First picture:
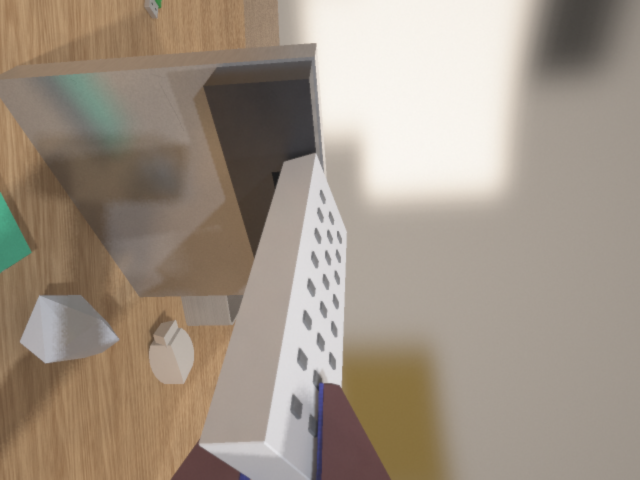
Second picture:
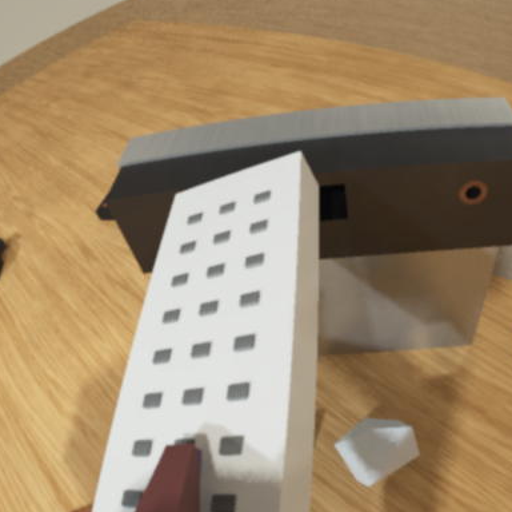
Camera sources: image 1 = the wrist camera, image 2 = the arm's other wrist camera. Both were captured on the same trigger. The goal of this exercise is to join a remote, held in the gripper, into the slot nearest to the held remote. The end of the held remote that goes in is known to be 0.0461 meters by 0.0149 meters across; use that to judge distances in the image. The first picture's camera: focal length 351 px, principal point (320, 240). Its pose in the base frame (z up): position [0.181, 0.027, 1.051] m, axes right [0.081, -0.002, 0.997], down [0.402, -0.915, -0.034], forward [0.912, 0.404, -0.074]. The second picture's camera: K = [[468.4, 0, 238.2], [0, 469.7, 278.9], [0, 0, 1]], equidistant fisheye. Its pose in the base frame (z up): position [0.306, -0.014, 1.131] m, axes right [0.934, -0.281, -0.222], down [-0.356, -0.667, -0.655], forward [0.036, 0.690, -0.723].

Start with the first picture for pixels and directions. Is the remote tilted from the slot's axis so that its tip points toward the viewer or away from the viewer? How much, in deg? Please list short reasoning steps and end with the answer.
Tip at (317, 199)
50 mm back along its center line: (306, 279)
If it were straight, that would be at (313, 281)
The difference has a component of 1.3 px toward the viewer
At about 1.76 px/mm, that's 1.3 / 1.76 = 0.7 mm
Its tail end leans asin(0.7 / 50) = 1° that way, so its tip points away from the viewer
Final answer: Away, 1°

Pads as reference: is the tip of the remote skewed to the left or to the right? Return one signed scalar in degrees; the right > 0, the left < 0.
3

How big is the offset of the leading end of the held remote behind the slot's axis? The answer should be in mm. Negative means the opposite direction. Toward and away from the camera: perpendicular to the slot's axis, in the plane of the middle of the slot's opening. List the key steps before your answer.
The first picture: tip at (317, 199), slot at (295, 211)
The second picture: tip at (245, 188), slot at (279, 207)
Let g be the gap along the axis, d the offset away from the first picture's camera, and s the offset to the right in the first picture
s ≈ 10.3 mm
In the first picture it looks -7.3 mm out along the axis: 0.63 g + 0.77 d - 0.04 s = -7.3
In the second picture it looks -11.7 mm across the axis (right is positive): 1.0 d - 0.03 s = -11.7
Solving: g = 3.0 mm, d = -11.4 mm
Final answer: -11.4

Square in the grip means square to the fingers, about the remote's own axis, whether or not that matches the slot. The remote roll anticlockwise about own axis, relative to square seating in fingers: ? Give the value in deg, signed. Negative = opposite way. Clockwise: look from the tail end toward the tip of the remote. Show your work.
Across its tip, its midline runs from (303, 202) to (332, 195)
Square in the fingers, that would run from (302, 199) to (333, 198)
So it's rolled about 15° anticlockwise
Final answer: 15

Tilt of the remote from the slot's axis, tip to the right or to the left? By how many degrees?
Right, 3°

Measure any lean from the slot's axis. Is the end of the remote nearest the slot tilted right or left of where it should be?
right

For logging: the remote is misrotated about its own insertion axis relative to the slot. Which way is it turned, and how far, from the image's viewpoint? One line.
counterclockwise 15 degrees

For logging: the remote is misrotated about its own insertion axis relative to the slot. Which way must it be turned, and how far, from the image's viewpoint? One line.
clockwise 15 degrees

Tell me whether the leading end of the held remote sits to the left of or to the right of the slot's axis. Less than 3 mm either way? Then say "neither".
Right

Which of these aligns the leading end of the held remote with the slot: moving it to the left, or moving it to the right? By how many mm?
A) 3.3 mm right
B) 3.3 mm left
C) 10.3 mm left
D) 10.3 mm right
C
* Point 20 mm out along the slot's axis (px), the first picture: (291, 239)
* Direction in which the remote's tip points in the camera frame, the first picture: [0.08, -0.67, 0.74]
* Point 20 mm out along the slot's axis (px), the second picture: (277, 248)
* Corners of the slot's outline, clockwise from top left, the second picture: (209, 197), (345, 183), (348, 218), (220, 230)
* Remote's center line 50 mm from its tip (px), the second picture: (225, 314)
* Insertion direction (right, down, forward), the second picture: [0.10, -0.75, 0.65]
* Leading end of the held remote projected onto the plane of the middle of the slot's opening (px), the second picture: (246, 183)
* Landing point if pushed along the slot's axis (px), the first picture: (317, 195)
